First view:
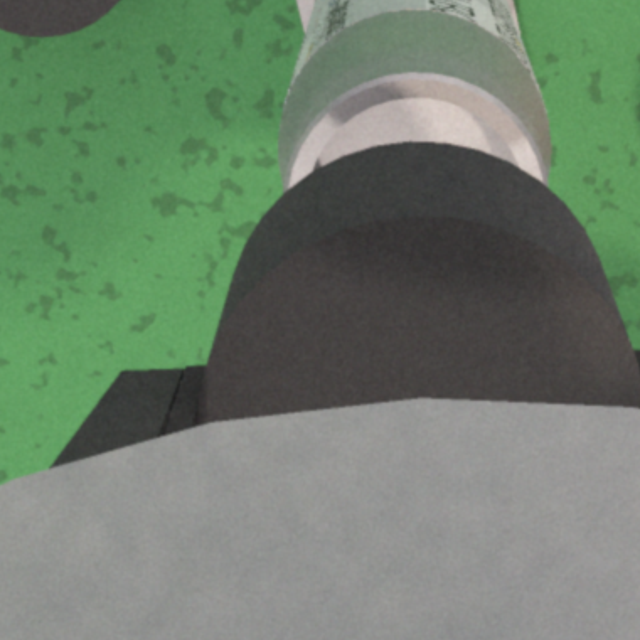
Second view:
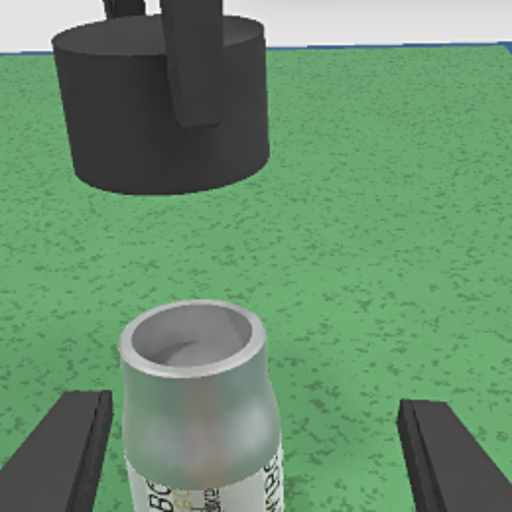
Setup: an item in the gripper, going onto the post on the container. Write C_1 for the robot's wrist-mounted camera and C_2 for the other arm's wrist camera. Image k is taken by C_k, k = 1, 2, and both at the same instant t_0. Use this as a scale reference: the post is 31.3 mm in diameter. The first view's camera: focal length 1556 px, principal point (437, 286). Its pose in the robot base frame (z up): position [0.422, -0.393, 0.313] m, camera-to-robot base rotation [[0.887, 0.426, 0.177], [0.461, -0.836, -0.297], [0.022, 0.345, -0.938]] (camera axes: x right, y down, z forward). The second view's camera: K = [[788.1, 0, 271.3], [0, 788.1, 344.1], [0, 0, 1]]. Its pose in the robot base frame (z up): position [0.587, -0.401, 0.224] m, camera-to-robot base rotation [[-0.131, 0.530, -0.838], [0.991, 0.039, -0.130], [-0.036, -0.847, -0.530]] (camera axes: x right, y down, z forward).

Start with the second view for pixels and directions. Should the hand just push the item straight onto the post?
Yes. It's lined up and straight, so guide it straight on.
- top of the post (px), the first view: (416, 205)
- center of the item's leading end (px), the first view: (419, 326)
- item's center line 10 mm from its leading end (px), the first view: (420, 367)
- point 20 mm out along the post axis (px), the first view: (418, 261)
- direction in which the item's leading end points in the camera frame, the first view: [-0.02, -0.34, 0.94]
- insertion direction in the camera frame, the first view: [-0.02, -0.35, 0.94]
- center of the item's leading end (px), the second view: (172, 160)
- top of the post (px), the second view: (192, 333)
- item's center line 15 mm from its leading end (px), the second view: (164, 77)
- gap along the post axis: 37.7 mm
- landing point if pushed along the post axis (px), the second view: (191, 333)
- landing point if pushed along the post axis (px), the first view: (415, 207)
